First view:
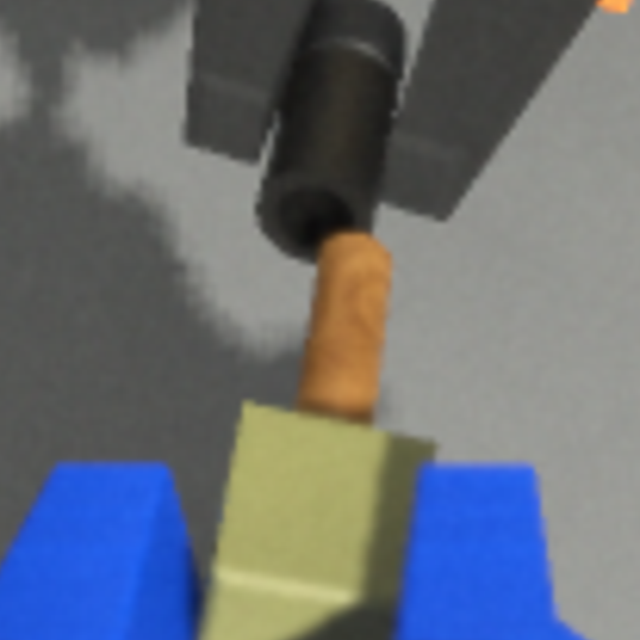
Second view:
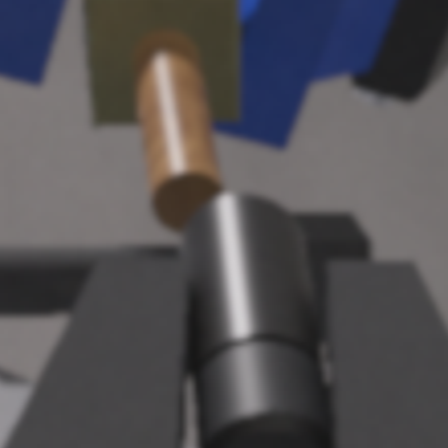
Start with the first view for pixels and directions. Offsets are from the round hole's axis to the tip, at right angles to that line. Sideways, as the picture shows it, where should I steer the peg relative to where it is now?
Further left

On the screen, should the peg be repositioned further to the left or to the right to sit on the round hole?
It should be repositioned further to the left.

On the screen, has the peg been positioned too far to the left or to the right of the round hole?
It has been positioned too far to the right.

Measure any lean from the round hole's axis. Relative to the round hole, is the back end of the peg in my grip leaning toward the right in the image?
Yes

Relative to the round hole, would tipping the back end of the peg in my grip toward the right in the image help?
No

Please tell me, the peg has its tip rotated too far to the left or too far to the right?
Too far to the left.
